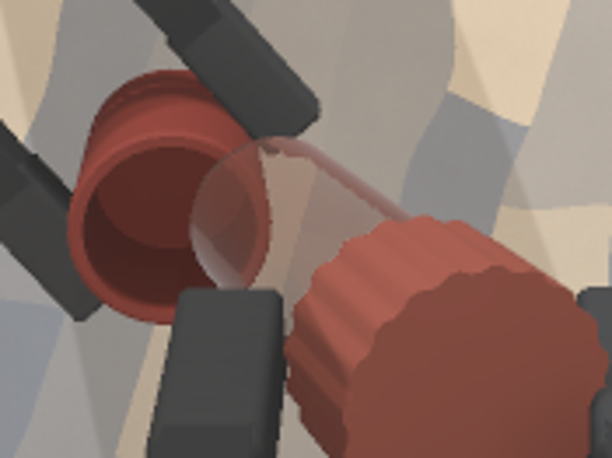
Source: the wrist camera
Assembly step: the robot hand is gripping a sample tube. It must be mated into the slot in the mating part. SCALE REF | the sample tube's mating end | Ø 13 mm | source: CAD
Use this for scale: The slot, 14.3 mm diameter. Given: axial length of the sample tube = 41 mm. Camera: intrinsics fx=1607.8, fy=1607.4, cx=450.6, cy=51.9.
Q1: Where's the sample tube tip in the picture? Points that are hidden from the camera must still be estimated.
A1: [268, 215]
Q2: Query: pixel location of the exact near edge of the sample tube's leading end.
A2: [264, 142]
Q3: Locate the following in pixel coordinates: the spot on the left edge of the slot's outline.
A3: [82, 237]
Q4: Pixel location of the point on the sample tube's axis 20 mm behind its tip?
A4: [355, 293]
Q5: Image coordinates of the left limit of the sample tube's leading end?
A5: [195, 226]
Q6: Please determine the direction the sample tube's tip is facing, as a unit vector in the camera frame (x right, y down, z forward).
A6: [-0.39, -0.17, 0.90]
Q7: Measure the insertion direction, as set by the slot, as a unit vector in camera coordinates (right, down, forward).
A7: [-0.16, -0.18, 0.97]
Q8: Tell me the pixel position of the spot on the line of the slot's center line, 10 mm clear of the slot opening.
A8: [169, 267]
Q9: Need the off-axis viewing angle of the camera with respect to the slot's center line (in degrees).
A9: 17
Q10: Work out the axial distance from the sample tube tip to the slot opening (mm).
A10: 8.3
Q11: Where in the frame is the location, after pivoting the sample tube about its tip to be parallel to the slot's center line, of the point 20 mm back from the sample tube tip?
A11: [283, 299]
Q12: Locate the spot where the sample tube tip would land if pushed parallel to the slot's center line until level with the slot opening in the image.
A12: [263, 187]
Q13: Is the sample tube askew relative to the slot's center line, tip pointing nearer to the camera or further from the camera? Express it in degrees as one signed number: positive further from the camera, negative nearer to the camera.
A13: -1
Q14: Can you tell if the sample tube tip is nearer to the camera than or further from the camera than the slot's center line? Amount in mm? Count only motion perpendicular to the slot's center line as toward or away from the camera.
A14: 3.0 mm nearer
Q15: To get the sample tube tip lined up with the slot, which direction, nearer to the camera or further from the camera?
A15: Further
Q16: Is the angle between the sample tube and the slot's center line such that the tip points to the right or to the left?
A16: Left
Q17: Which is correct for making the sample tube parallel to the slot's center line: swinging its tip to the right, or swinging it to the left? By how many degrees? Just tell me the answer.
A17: 14° right
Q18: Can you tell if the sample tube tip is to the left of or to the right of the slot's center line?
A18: Right
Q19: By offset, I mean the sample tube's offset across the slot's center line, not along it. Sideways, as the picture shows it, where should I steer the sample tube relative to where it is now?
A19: Further left
